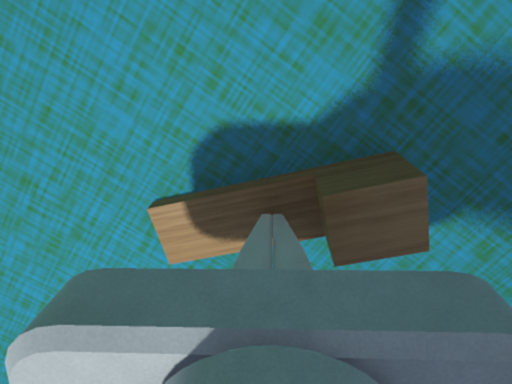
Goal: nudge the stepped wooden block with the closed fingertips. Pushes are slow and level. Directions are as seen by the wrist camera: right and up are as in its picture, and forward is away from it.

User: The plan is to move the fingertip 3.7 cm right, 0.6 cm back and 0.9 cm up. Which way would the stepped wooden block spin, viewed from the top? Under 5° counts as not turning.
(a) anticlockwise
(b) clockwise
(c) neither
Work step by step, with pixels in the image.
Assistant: The push goes from (272, 219) to (345, 202).
In the image, it goes mostly right.
The center of mass is at (315, 211).
The push's line passes through the center of mass.
Pushing right, through the center of mass, slides it with almost no turn.
Answer: c
